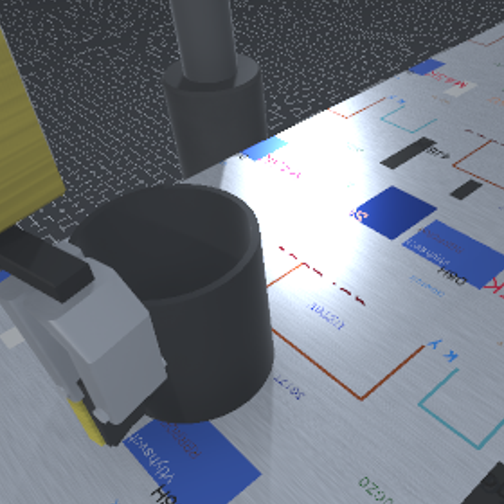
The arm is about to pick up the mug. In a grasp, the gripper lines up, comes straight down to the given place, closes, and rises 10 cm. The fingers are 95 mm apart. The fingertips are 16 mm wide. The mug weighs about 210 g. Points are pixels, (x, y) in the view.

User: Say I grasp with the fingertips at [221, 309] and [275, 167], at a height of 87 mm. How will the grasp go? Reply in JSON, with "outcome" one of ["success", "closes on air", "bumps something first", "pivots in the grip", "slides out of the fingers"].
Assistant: {"outcome": "closes on air"}
